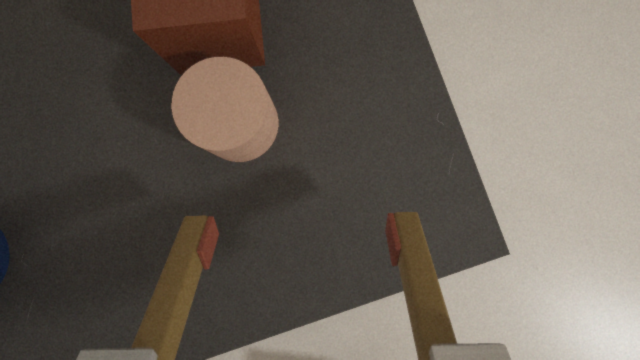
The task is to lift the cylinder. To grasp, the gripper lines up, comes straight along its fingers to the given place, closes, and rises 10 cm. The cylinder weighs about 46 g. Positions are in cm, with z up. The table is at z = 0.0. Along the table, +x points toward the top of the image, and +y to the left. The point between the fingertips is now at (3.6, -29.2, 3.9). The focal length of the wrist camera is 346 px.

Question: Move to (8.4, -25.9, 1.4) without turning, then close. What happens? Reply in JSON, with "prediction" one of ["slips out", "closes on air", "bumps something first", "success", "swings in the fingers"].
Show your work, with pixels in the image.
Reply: Open fingertips: (169, 126) and (309, 123)
Their height above the table: 1.4 cm
Way in: clear.
The fingers overlap it by 2.8 cm from their tips.
Width at the pads: 4.1 cm
Once gripped, the pads press on it head-on.
Weight: about 46 g
Center of mass: (230, 114)
The pads can hold that.
Answer: {"prediction": "success"}

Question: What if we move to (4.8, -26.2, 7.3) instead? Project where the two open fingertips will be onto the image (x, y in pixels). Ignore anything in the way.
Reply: (94, 192) and (312, 187)

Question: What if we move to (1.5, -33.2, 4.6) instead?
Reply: (311, 280) and (493, 277)

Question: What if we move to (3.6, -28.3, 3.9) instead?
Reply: (196, 224) and (365, 221)

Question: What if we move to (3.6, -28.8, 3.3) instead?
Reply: (212, 224) and (375, 221)
